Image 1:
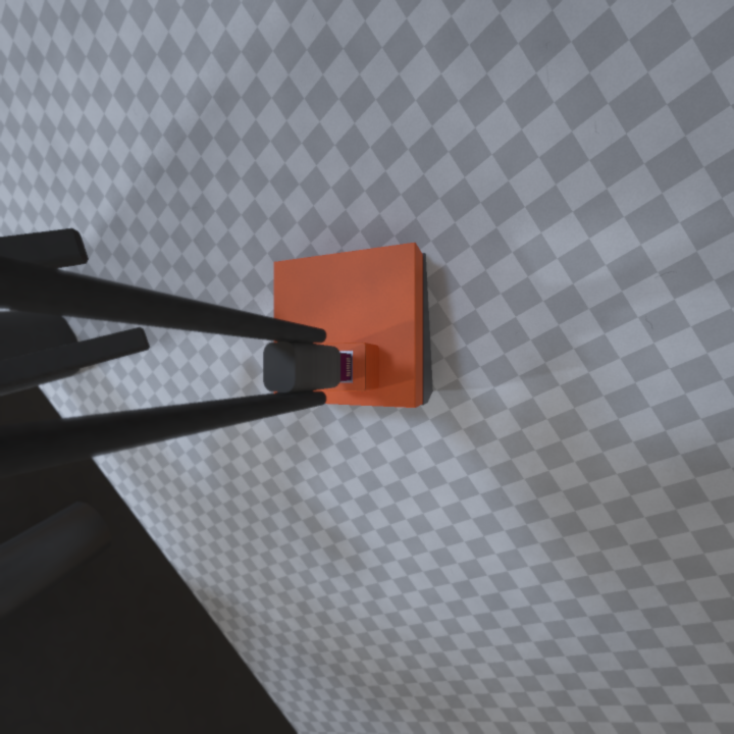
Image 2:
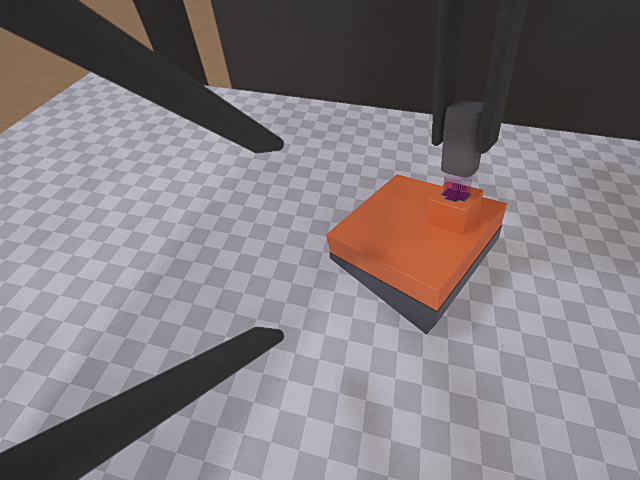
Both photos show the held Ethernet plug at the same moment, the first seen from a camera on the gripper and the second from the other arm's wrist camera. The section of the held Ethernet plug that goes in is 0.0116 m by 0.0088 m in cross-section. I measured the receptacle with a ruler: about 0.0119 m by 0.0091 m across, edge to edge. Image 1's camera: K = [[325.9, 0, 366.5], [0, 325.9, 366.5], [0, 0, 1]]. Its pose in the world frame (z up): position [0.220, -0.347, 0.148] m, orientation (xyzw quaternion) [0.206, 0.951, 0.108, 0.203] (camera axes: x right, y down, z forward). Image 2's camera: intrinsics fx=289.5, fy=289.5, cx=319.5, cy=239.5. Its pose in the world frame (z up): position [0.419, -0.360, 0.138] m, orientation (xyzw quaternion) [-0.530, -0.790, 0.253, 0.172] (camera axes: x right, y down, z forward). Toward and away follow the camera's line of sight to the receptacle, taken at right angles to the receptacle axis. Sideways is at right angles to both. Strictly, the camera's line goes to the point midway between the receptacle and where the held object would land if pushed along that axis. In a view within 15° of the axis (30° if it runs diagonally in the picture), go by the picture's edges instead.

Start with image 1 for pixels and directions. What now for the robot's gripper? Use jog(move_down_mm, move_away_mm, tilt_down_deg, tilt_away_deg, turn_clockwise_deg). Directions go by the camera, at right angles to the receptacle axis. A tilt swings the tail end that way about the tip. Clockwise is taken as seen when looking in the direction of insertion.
jog(0.0, 0.0, 0, 0, 0)
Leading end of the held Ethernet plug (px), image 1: (343, 367)
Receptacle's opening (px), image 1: (343, 367)
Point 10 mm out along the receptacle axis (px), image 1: (333, 367)
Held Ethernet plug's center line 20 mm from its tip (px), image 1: (320, 367)
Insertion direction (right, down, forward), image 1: [0.36, 0.00, 0.93]
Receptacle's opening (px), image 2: (456, 194)
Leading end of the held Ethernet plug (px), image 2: (456, 194)
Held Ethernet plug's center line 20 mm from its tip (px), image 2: (460, 160)
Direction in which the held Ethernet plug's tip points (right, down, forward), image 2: [0.21, 0.72, 0.66]
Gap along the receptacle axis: 0.02 cm
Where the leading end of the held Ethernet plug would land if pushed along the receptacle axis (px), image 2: (456, 194)
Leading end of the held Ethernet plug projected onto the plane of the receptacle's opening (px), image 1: (343, 367)
